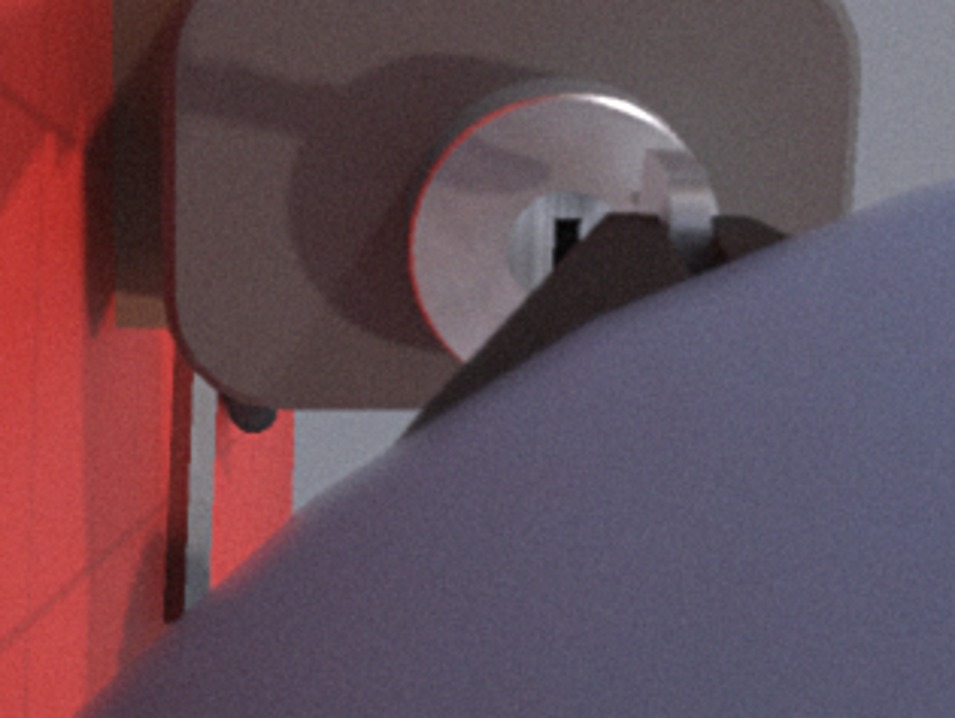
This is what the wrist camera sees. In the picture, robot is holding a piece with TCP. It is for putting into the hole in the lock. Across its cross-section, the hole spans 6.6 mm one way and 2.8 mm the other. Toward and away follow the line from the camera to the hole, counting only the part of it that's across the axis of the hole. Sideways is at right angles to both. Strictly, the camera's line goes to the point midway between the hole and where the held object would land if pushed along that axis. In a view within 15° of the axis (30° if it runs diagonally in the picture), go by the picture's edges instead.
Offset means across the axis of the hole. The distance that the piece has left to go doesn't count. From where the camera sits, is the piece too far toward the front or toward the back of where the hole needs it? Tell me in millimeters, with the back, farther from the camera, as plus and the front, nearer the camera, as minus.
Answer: -3 mm
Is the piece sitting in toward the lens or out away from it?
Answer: in
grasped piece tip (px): (630, 205)
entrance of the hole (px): (566, 249)
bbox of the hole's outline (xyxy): [551, 217, 581, 281]
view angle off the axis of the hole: 16°
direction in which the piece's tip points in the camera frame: [-0.06, -0.16, 0.98]
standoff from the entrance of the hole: 7 mm
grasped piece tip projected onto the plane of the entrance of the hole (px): (621, 190)
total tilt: 2°
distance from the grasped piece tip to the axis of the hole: 8 mm
